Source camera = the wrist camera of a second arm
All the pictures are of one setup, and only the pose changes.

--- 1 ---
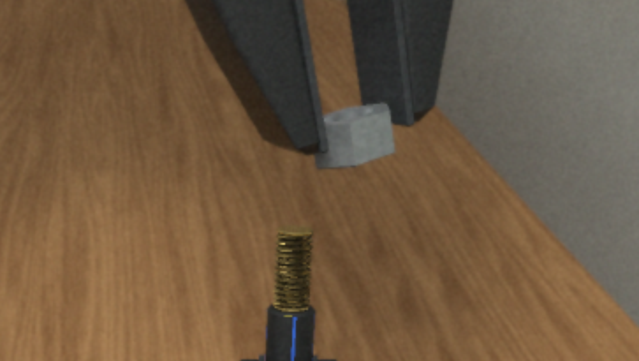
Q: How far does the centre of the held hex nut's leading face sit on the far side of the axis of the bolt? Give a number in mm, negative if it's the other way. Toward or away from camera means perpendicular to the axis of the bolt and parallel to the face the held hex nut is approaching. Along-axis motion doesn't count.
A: -23.2
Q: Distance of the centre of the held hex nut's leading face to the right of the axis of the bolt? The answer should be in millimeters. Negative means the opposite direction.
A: 10.2
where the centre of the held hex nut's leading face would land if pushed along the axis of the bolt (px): (347, 256)
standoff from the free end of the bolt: 16.6 mm

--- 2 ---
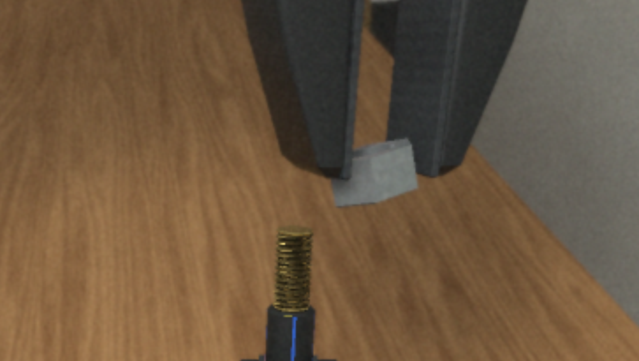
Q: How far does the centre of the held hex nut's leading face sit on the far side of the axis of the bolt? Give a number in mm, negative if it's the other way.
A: -30.4
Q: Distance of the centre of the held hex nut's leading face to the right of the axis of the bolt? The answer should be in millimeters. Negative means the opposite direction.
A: 14.0
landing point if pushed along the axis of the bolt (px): (369, 267)
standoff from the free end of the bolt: 11.8 mm

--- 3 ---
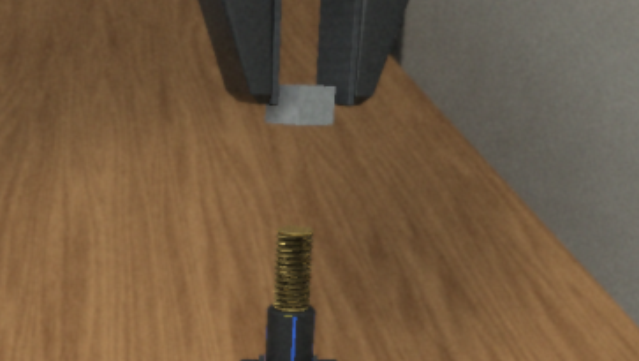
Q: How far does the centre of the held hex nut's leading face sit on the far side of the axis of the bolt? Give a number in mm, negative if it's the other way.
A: 0.0
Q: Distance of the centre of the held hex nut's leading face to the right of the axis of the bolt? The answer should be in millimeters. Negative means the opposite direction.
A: 0.0
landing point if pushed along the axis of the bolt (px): (294, 229)
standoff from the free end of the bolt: 20.2 mm
